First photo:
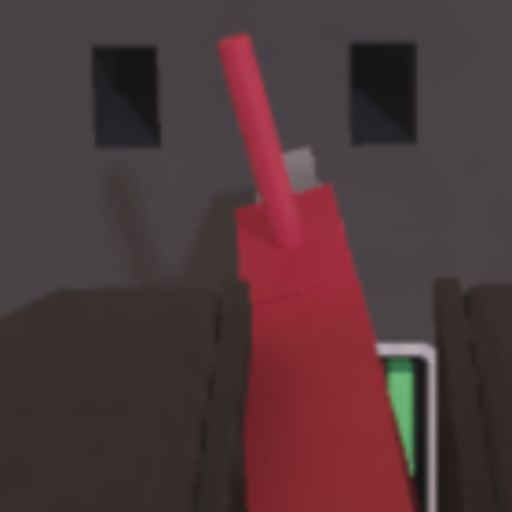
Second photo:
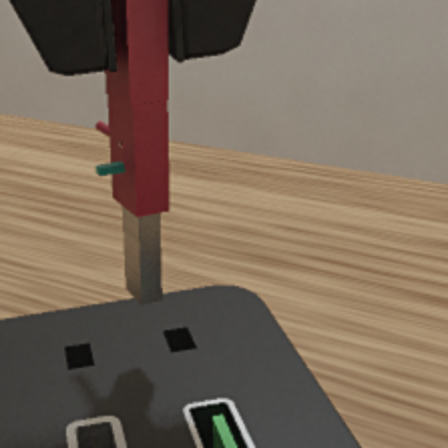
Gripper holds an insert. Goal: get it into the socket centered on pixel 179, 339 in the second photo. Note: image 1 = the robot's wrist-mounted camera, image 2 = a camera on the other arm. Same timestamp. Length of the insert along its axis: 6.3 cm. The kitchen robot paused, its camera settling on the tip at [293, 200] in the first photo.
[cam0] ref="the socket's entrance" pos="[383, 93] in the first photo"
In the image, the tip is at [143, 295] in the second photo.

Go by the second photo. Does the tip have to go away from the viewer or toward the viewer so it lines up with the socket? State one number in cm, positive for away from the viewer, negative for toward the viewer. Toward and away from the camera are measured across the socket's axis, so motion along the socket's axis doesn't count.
0.4

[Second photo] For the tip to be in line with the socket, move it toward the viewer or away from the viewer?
away

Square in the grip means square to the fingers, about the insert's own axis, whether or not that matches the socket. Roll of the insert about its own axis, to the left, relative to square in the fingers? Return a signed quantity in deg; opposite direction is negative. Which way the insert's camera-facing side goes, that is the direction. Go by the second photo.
-14

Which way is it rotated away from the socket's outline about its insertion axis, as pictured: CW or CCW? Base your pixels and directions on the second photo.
CCW

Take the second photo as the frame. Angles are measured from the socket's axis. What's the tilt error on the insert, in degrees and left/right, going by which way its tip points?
3° left

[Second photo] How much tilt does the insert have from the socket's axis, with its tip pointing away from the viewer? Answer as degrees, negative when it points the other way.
-2

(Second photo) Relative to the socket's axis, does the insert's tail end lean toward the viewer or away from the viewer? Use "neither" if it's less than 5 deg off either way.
neither

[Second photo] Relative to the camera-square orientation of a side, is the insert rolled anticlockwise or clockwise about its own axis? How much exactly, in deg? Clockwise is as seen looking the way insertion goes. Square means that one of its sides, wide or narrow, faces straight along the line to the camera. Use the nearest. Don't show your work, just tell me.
23 deg anticlockwise
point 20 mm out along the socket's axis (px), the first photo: [392, 195]
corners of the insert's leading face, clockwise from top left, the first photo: [252, 160], [308, 145], [334, 239], [279, 254]
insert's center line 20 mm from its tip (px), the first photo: [312, 318]
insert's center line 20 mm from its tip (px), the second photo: [138, 160]
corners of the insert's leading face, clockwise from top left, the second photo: [125, 289], [145, 285], [162, 300], [141, 305]
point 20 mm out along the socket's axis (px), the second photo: [170, 219]
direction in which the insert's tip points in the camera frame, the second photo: [0.06, 0.93, 0.38]
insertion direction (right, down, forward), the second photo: [0.11, 0.90, 0.41]
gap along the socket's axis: 1.0 cm
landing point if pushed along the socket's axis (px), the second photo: [149, 356]
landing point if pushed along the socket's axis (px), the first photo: [296, 147]

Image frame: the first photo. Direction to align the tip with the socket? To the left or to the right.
right
